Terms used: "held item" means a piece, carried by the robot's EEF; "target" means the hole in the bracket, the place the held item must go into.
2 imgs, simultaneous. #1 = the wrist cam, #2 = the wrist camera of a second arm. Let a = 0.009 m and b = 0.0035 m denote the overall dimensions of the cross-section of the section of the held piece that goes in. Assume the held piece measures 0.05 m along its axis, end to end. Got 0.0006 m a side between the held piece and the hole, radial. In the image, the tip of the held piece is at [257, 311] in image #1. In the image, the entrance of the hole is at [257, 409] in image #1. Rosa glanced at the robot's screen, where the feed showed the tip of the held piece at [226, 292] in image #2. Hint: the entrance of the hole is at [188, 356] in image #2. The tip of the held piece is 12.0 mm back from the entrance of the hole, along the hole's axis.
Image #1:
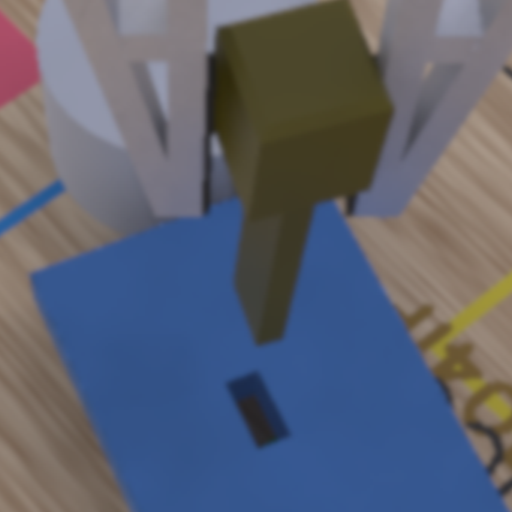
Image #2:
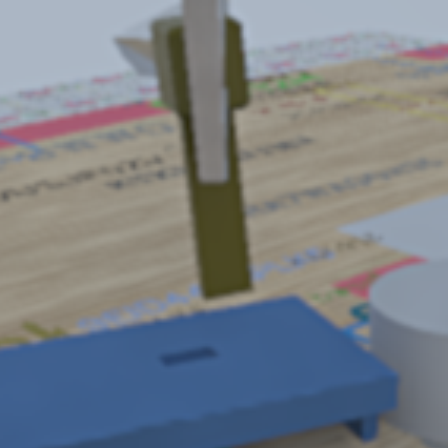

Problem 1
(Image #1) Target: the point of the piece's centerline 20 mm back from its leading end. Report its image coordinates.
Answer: [273, 228]
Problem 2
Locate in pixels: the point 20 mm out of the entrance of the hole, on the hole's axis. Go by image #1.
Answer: [267, 333]
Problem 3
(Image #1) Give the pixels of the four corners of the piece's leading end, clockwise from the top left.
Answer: [232, 282], [259, 275], [283, 339], [255, 347]
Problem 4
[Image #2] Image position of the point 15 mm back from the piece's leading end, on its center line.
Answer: [217, 213]
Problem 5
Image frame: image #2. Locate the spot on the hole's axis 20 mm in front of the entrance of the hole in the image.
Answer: [182, 252]
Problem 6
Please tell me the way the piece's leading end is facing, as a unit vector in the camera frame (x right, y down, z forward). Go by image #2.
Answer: [0.13, 0.92, 0.38]
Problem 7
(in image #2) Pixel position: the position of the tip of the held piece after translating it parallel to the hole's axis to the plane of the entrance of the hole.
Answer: [229, 354]
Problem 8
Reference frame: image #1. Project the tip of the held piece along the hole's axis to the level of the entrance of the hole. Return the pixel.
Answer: [252, 357]
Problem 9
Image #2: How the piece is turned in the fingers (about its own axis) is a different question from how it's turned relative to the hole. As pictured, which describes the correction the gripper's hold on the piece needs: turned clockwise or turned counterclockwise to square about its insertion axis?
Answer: It needs to be turned clockwise.
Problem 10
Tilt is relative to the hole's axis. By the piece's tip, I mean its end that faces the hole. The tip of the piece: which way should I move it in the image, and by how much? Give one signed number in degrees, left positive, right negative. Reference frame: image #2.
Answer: 4°
